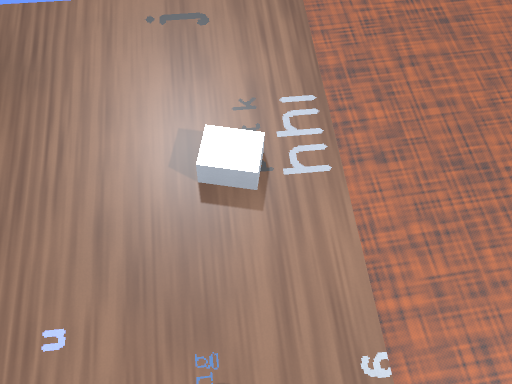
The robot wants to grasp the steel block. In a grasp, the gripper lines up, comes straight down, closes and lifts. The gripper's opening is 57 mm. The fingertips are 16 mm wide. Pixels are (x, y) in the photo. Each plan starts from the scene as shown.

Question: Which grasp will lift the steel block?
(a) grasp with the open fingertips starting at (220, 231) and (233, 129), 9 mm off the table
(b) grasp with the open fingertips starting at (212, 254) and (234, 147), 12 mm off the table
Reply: (a)
